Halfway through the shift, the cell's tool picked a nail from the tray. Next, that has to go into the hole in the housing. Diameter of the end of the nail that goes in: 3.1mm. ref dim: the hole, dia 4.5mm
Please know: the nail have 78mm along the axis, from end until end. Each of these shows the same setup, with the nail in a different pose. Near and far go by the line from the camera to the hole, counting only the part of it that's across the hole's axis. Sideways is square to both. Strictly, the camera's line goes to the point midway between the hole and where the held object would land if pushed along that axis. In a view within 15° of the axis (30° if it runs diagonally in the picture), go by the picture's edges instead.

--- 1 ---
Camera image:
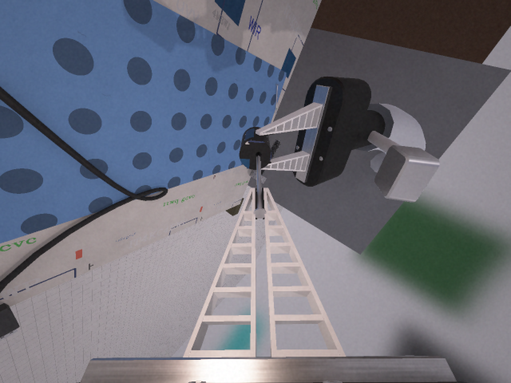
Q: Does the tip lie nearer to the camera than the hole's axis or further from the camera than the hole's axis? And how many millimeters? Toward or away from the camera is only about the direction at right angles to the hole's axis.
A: 0.0 mm
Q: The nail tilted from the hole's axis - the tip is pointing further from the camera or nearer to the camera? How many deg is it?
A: 0°

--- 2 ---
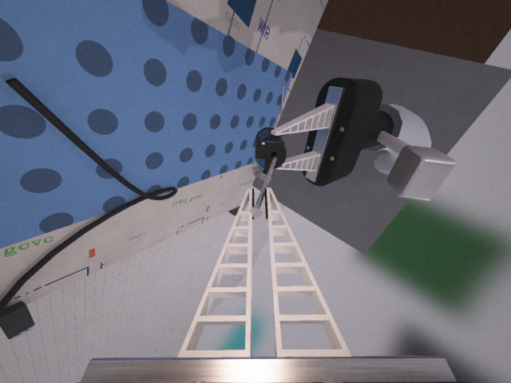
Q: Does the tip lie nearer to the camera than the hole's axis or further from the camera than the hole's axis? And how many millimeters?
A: 0.3 mm nearer
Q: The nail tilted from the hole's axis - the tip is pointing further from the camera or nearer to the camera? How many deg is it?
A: 4° further

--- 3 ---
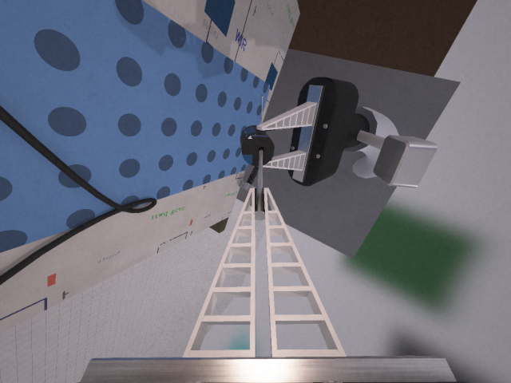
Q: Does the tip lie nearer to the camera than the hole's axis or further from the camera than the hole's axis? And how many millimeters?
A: 0.4 mm nearer
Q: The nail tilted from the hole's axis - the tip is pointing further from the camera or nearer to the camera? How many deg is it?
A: 6° nearer

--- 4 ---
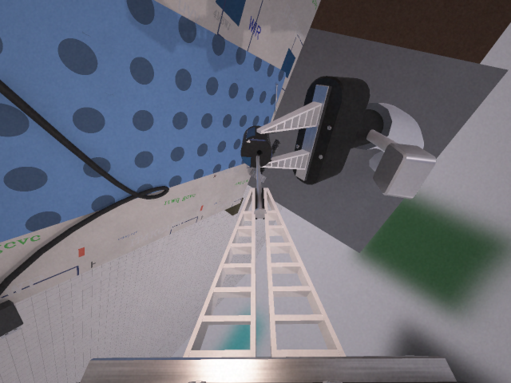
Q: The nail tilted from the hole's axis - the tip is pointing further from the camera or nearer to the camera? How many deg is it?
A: 0°

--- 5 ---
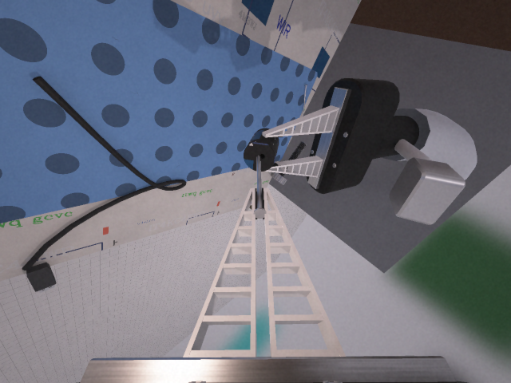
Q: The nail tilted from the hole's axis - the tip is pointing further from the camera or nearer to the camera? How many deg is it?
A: 4° further

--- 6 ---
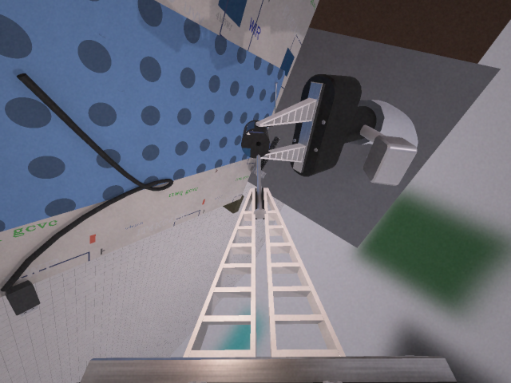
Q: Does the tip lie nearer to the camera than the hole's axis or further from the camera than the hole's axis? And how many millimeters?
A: 0.0 mm
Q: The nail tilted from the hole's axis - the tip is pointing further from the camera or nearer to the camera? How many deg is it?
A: 1° nearer

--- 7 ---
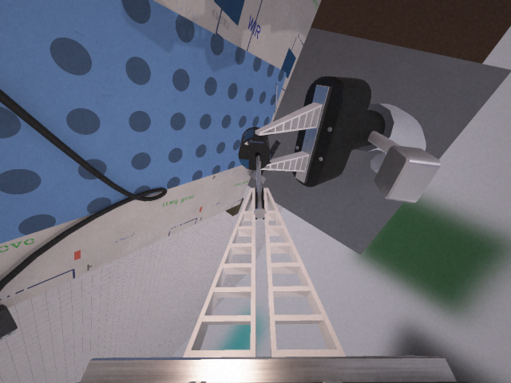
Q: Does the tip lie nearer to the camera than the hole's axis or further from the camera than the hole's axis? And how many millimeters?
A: 0.2 mm further
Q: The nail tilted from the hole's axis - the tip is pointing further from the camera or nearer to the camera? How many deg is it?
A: 0°
